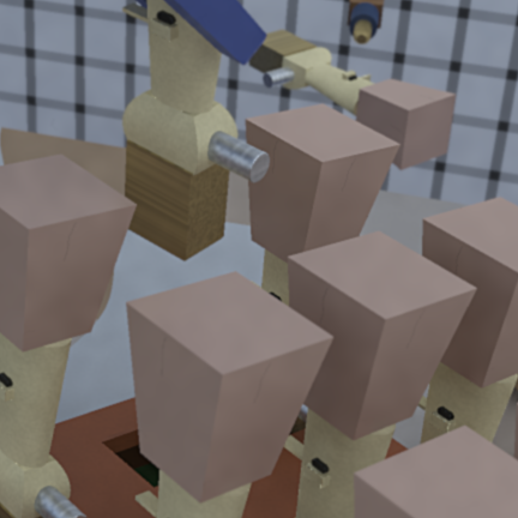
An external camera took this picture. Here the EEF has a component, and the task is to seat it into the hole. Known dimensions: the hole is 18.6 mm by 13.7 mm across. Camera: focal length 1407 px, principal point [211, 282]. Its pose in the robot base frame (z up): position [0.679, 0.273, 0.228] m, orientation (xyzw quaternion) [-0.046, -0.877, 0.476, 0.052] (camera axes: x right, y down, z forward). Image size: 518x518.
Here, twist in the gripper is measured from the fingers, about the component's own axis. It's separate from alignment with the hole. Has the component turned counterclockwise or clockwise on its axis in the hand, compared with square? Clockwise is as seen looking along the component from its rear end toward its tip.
counterclockwise
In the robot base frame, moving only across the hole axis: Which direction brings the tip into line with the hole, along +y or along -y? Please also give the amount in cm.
-y, 0.3 cm
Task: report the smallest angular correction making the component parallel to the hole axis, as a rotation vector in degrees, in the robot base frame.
[8, -5, 0]
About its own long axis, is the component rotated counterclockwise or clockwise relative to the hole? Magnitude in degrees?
counterclockwise, 9.7°
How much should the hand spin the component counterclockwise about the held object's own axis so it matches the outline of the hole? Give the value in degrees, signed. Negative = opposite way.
-9.7
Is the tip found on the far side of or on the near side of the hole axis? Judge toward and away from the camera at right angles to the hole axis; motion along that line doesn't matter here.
near side
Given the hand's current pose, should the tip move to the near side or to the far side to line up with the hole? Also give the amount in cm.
far side, 0.3 cm
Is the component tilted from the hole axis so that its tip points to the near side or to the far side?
far side
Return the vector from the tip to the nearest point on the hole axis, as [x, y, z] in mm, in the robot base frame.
[-2.6, -2.5, -0.4]
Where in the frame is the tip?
[173, 233]
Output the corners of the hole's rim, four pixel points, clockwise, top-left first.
[101, 440], [150, 422], [203, 466], [154, 485]
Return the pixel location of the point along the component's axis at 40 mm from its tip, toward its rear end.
[184, 51]
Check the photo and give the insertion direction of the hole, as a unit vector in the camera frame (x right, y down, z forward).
[-0.14, 0.87, 0.47]
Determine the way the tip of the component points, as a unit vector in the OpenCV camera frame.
[-0.07, 0.80, 0.60]
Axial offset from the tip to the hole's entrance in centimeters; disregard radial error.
5.5 cm
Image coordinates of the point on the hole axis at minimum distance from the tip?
[185, 228]
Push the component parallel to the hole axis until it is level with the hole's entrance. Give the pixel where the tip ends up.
[141, 459]
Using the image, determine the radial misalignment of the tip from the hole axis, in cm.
0.4 cm
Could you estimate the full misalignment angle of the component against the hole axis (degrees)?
9.2°
